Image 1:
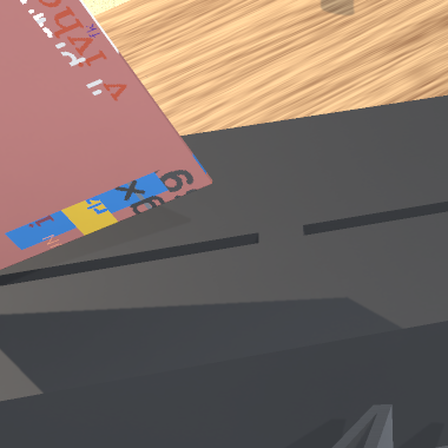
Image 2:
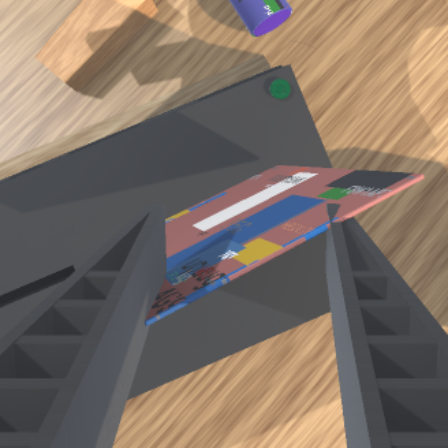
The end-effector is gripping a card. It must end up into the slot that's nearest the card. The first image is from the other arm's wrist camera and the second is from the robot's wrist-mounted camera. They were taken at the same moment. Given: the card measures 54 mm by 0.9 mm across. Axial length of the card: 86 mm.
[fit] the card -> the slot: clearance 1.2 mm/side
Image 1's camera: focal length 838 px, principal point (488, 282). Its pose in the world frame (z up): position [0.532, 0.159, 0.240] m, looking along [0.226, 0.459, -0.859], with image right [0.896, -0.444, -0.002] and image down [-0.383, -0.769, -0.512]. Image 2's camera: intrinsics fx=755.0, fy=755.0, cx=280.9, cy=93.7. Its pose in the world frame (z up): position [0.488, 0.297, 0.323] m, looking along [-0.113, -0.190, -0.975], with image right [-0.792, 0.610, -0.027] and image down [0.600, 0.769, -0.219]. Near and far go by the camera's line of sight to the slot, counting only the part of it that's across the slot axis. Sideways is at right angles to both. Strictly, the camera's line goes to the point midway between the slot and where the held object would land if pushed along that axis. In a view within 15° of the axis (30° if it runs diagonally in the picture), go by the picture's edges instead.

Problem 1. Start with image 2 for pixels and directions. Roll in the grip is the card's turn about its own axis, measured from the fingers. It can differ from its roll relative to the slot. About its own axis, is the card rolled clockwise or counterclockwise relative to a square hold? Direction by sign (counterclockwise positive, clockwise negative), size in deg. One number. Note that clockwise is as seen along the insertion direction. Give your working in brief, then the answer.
Across its tip, its midline runs from (104, 250) to (273, 168)
Square in the fingers, that would run from (96, 210) to (280, 205)
So it's rolled about 25° counterclockwise
Answer: 25
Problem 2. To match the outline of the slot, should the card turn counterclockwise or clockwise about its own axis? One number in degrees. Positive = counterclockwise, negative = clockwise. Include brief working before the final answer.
Across its tip, its midline runs from (104, 250) to (273, 168)
Matched to the slot, that would run from (104, 249) to (273, 170)
So it's rolled about 1° counterclockwise
Answer: -1
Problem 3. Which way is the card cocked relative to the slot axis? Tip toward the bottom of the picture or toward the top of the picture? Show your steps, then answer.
Tip at (192, 208)
50 mm back along its center line: (238, 225)
If it were straight, that would be at (181, 248)
The difference has a component of 20.6 px toward the top of the picture
At about 4.74 px/mm, that's 20.6 / 4.74 = 4.3 mm
Its rear end leans asin(4.3 / 50) = 5° that way, so its tip points toward the bottom of the picture
Answer: down
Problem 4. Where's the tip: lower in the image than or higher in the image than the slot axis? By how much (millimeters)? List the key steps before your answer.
Tip at (192, 208), slot at (194, 219)
Gap along the axis ≈ 10.7 mm
Pushed straight in, it lands at (194, 201)
Its miss has a component of 17.5 px toward the top of the picture
Scale that way ≈ 3.45 px/mm
Offset = 17.5 / 3.45 = 5.1 mm
Answer: 5.1 mm higher
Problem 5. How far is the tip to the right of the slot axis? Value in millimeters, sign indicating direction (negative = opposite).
-0.3
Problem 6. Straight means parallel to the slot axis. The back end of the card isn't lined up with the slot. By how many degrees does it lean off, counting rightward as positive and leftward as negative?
+14°
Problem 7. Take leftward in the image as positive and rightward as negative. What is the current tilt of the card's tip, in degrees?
14°
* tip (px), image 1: (76, 238)
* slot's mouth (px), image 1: (111, 262)
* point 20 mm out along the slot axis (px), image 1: (69, 179)
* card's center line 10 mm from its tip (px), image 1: (39, 198)
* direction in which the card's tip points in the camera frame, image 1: [0.30, 0.65, 0.70]
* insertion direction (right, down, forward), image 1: [0.05, 0.71, 0.70]
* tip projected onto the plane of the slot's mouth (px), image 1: (99, 280)
